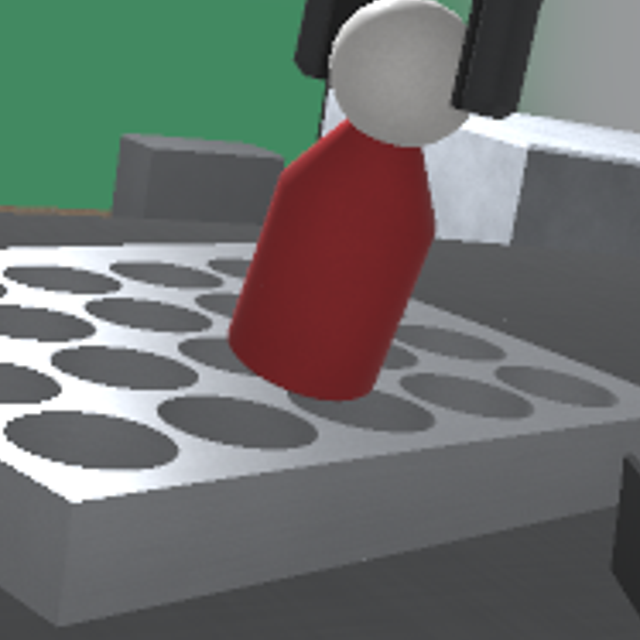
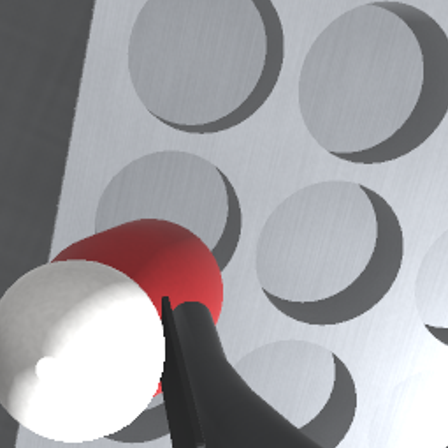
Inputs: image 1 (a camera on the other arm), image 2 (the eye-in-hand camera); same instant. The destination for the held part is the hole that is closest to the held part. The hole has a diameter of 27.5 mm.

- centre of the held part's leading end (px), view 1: x=301, y=358
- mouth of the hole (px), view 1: x=237, y=421
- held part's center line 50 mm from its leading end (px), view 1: x=399, y=90
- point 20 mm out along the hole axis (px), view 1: x=256, y=306
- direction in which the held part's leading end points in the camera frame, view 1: [-0.24, 0.75, 0.62]
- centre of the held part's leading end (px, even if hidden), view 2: x=149, y=292
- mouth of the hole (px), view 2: x=167, y=225
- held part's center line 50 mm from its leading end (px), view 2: x=80, y=346
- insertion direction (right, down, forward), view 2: [0.04, -0.35, 0.94]
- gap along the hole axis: 11.0 mm
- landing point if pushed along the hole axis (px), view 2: x=145, y=278
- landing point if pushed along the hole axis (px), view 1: x=290, y=419

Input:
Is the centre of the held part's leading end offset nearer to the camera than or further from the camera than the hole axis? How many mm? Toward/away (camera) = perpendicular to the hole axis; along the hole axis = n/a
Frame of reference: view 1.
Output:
further, 6.3 mm

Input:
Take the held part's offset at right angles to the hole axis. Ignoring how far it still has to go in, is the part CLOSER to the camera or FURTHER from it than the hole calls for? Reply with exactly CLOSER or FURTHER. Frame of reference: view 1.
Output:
FURTHER

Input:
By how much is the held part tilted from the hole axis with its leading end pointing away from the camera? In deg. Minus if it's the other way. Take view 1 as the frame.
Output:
+13

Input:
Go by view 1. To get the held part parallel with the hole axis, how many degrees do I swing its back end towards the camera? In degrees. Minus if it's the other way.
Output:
-13

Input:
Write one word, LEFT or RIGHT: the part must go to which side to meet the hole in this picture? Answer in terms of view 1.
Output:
LEFT

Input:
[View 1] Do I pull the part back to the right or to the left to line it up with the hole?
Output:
left

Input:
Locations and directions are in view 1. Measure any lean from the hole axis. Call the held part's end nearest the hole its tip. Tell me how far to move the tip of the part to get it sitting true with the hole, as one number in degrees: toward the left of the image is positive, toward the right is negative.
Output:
-9°

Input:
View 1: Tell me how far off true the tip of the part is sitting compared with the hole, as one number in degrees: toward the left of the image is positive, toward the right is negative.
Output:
9°
